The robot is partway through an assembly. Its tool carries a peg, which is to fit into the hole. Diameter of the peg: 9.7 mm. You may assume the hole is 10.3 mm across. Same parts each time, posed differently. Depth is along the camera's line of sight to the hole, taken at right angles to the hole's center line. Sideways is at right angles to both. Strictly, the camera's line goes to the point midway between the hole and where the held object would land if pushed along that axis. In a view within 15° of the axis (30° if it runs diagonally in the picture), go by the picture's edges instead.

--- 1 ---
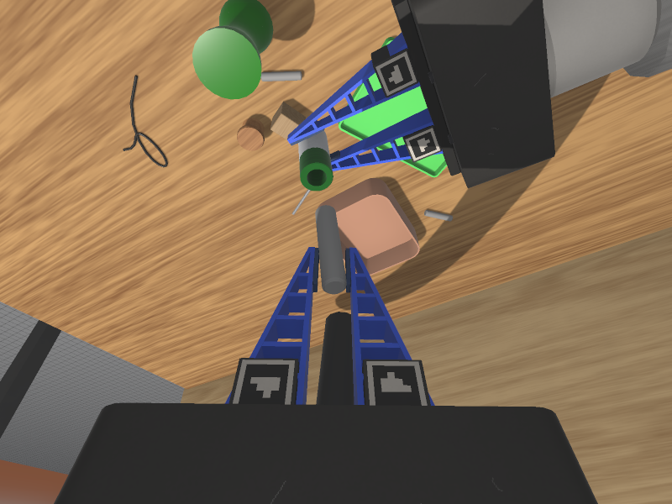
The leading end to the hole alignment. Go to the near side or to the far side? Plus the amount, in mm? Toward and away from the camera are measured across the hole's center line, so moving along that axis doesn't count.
near side, 2.8 mm

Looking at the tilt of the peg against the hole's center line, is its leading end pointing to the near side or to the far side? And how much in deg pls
0.0°

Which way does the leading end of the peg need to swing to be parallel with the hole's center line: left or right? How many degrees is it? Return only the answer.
0.0°

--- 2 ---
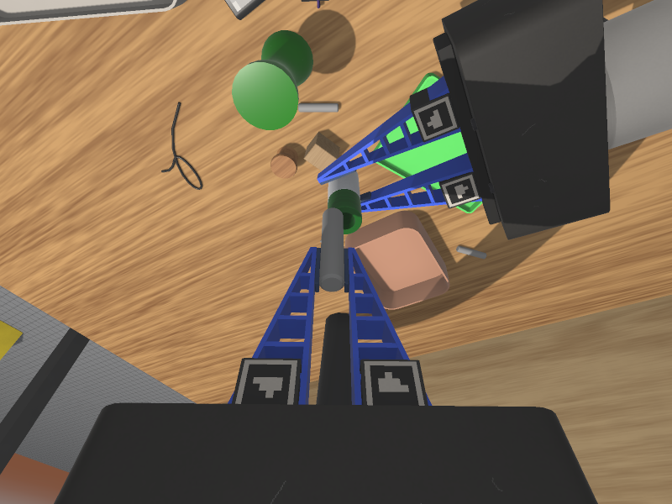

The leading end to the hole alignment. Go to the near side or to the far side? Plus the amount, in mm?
far side, 5.1 mm

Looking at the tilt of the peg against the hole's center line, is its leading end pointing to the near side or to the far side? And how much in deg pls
far side, 1.1°

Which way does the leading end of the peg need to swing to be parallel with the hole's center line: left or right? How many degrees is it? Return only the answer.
0.0°

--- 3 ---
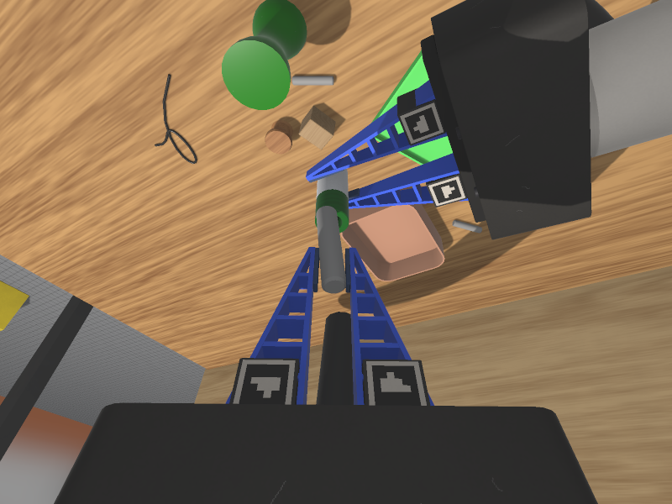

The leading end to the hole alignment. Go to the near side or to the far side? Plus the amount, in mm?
far side, 9.7 mm

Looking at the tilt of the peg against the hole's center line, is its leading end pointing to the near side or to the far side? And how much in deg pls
far side, 4.0°

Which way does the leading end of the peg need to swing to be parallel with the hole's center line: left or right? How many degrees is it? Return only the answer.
right, 4.9°

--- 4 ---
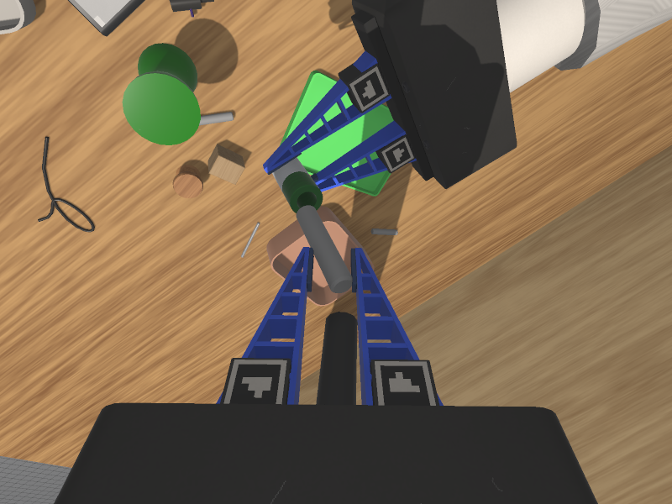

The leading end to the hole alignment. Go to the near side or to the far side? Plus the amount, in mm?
far side, 3.6 mm

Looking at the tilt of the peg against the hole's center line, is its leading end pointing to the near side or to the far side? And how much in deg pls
near side, 7.2°

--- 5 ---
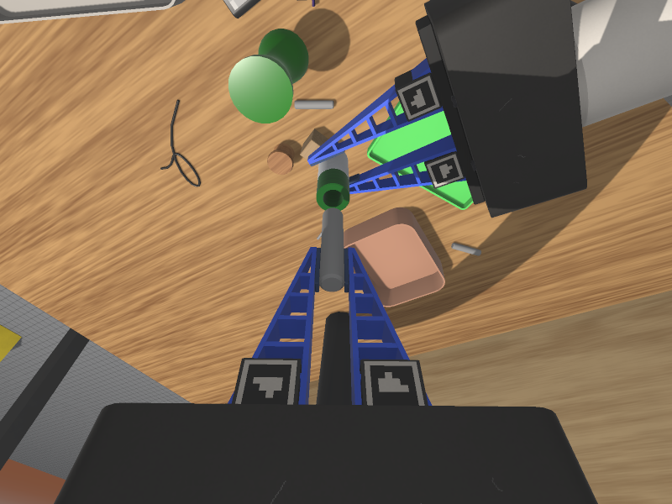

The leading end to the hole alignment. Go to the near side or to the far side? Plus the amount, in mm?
0.0 mm

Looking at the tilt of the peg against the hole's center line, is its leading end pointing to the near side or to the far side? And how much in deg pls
0.0°

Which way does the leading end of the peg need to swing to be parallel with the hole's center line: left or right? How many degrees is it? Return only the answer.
0.0°

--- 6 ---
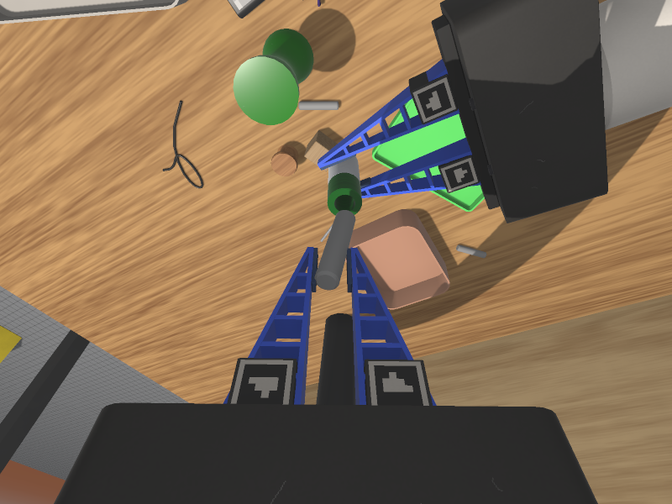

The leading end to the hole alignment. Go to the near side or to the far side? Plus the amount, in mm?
near side, 2.1 mm

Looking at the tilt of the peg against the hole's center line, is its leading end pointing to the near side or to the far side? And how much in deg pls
far side, 3.0°

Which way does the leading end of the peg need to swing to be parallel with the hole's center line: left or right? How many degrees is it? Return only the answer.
left, 10.0°

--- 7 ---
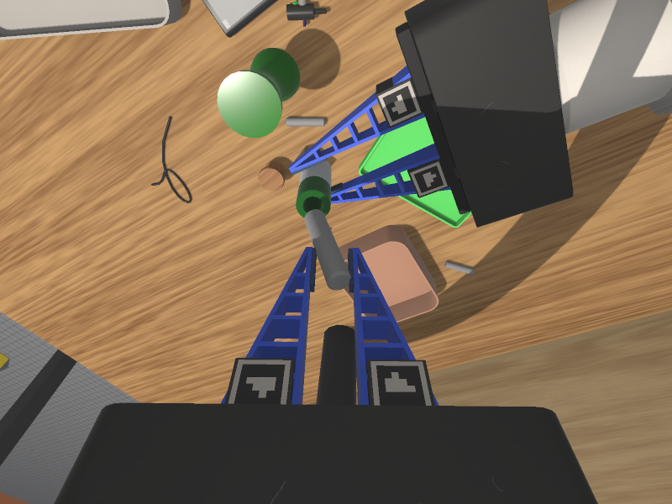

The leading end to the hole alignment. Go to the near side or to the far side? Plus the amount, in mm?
near side, 1.0 mm

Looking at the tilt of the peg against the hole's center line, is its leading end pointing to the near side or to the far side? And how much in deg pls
near side, 0.5°

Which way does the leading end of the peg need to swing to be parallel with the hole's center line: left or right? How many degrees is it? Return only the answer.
right, 14.8°

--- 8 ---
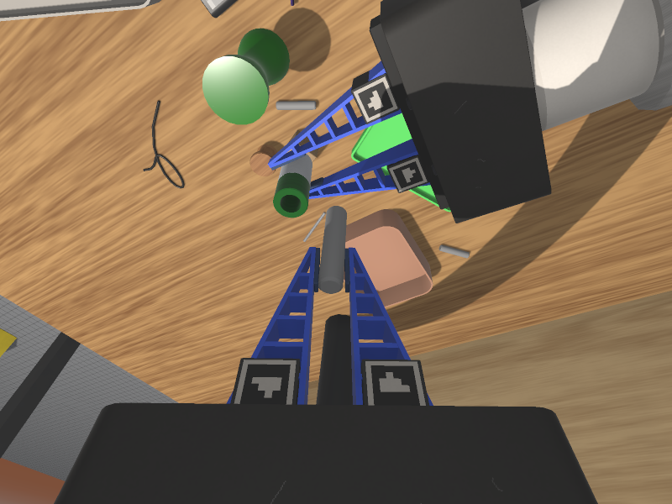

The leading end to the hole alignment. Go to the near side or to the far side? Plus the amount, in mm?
far side, 2.7 mm

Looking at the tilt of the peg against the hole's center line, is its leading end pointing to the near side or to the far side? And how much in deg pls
near side, 3.8°

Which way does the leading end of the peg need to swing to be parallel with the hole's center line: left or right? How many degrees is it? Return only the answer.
left, 2.6°
